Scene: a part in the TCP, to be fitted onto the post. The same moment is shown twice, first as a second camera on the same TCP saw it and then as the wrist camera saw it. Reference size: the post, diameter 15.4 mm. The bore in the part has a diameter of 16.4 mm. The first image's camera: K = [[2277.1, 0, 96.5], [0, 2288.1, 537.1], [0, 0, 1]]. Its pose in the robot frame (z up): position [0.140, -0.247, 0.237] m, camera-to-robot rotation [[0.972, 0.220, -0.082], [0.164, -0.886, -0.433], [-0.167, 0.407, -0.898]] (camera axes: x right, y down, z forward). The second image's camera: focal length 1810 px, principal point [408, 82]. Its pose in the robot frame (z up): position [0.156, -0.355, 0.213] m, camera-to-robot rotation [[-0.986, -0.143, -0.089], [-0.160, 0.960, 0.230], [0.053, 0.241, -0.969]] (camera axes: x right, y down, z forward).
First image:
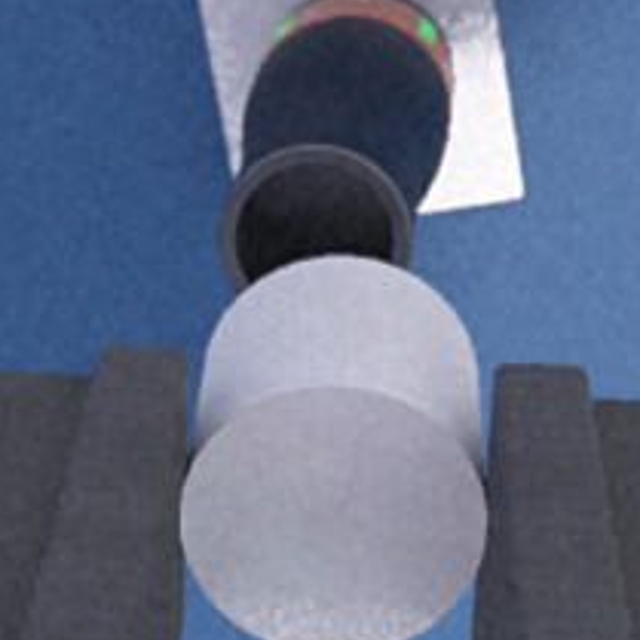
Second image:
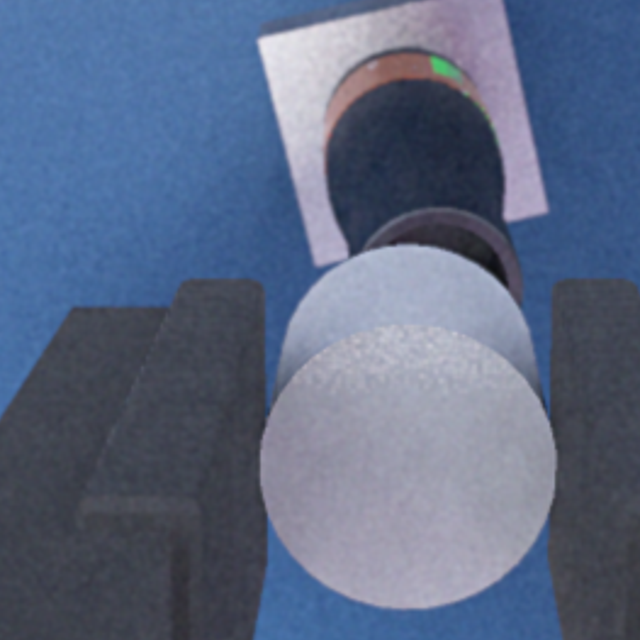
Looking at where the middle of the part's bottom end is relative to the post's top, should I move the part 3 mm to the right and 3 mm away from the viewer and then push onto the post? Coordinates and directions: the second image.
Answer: No. Tilt the part's rear end 2° to the right and 5° away from the viewer, pivoting on its leading end. Then make that move, and slide it straight on.
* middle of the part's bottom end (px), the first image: [339, 382]
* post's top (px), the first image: [314, 241]
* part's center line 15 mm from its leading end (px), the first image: [334, 483]
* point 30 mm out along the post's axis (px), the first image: [277, 372]
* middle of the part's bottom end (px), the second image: [408, 367]
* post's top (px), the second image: [437, 292]
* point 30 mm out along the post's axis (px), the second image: [466, 439]
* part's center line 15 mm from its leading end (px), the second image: [408, 438]
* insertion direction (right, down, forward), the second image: [-0.05, -0.24, 0.97]
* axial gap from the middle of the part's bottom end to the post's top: 23 mm
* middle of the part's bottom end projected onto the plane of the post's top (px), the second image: [393, 262]
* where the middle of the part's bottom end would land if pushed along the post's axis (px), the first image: [361, 279]

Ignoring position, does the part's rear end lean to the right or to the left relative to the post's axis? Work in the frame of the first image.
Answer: right

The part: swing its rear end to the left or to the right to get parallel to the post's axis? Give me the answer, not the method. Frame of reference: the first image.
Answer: left
